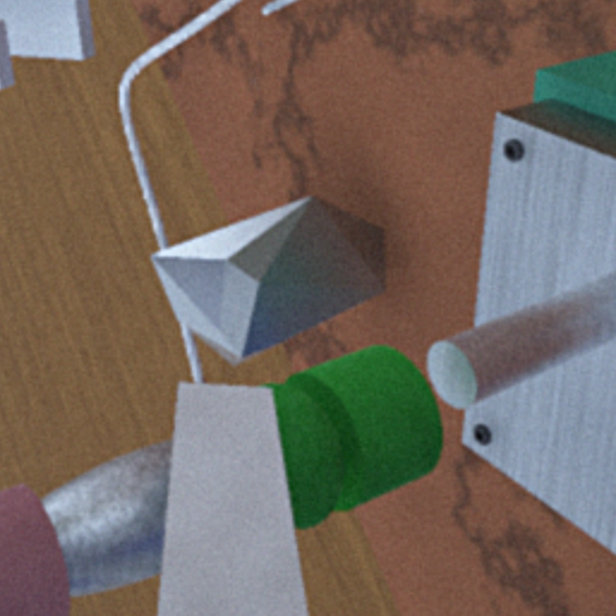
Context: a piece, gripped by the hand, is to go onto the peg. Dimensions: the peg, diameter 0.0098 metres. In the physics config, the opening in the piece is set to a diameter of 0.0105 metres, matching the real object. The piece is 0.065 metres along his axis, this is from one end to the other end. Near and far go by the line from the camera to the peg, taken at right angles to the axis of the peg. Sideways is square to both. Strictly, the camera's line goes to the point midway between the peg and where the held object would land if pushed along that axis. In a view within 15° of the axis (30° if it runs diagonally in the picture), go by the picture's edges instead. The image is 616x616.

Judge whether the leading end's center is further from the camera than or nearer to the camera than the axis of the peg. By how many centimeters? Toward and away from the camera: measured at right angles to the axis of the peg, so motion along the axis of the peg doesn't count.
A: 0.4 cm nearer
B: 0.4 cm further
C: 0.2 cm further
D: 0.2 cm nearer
C
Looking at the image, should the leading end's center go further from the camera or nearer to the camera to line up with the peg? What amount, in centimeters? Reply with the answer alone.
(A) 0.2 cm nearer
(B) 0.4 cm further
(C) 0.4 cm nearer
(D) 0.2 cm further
A
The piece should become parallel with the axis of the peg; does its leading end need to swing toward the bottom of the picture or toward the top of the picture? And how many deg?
1 degree up
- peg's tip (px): (451, 374)
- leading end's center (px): (397, 410)
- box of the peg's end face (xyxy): [427, 341, 476, 408]
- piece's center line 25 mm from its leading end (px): (250, 469)
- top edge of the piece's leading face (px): (370, 346)
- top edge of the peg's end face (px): (436, 342)
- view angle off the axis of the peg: 51 degrees
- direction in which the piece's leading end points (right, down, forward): [0.84, -0.15, 0.53]
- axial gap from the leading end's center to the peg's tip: 1.0 cm
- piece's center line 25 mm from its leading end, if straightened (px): (251, 473)
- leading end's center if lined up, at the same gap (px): (399, 397)
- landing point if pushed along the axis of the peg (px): (449, 387)
